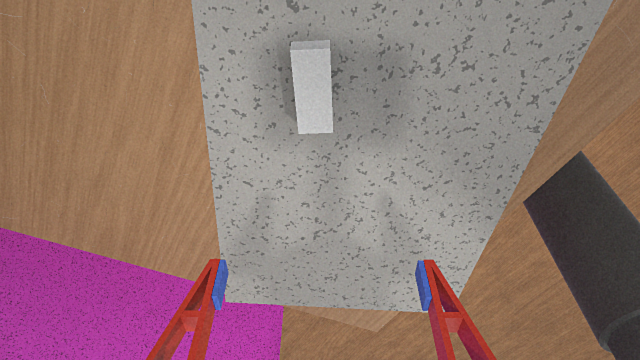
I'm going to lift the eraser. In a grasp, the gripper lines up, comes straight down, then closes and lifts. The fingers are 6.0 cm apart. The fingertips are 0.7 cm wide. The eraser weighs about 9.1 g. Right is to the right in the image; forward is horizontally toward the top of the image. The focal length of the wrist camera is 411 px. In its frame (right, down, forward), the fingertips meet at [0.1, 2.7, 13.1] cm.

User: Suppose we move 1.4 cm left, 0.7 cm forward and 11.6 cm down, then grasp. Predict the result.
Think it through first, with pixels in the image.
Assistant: Open fingertips: [238, 80] and [352, 80]
Their height above the table: 1.4 cm
Way in: clear.
Between the pads: nothing. They close 0.3 cm short of it.
Answer: The fingers miss it, and close on air.
